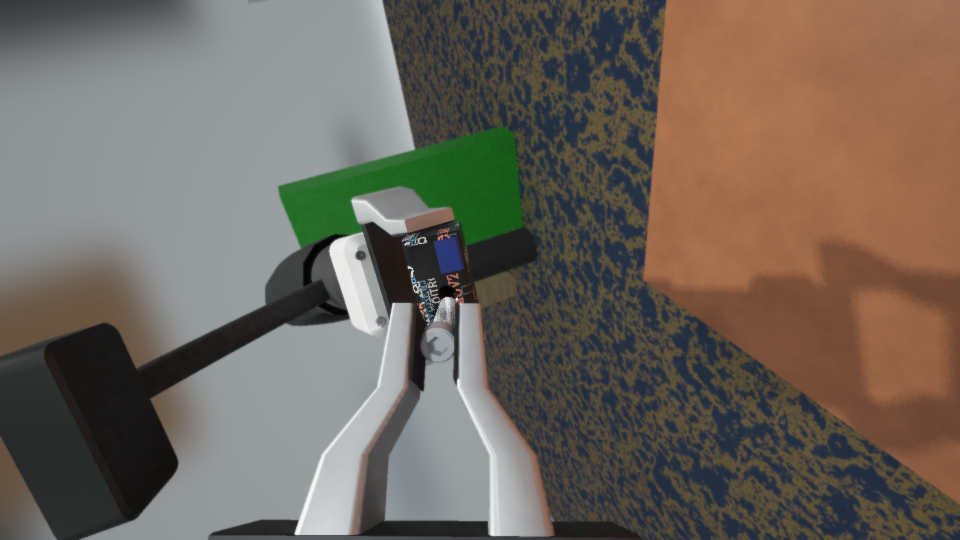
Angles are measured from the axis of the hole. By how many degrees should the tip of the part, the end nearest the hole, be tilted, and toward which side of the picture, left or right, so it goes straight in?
2° to the left
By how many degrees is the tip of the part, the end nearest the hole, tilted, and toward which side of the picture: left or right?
2° to the right
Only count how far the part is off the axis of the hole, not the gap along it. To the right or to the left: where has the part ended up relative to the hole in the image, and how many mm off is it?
To the right, 1 mm
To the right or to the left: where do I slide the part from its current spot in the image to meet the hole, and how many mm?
To the left, 1 mm
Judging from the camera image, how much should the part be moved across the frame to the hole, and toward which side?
1 mm toward the left
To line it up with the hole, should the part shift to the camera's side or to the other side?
the other side
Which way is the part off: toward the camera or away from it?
Toward the camera, 4 mm.
